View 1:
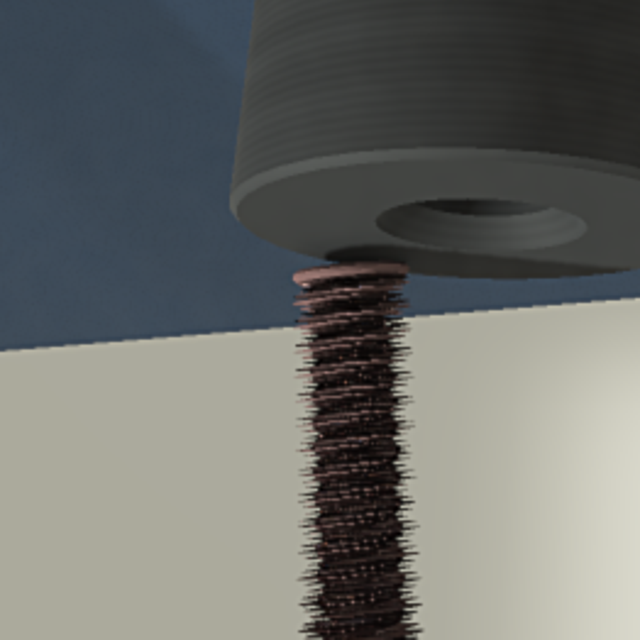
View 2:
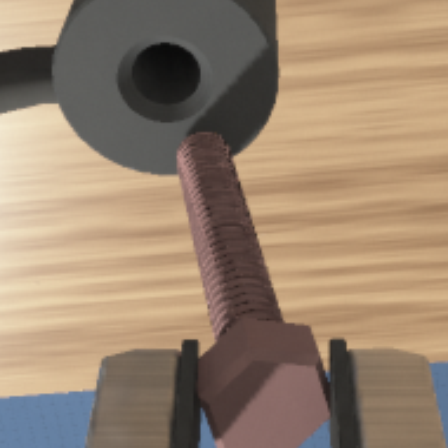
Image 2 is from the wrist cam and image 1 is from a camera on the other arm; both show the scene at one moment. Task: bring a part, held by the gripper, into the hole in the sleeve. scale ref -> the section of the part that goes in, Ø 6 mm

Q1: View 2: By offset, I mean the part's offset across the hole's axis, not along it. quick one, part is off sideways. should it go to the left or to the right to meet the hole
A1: to the left
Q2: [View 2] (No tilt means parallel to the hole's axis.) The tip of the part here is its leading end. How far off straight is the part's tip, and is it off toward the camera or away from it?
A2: 4°, away from the camera
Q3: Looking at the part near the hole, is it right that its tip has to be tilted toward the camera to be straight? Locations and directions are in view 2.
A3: Yes
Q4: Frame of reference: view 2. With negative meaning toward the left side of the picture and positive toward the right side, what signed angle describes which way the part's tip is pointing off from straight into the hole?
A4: -9°
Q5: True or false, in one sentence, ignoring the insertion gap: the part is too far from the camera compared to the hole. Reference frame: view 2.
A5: True, it is too far from the camera.
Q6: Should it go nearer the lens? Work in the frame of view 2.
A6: Yes
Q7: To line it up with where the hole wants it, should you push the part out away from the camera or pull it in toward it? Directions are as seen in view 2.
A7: Pull in
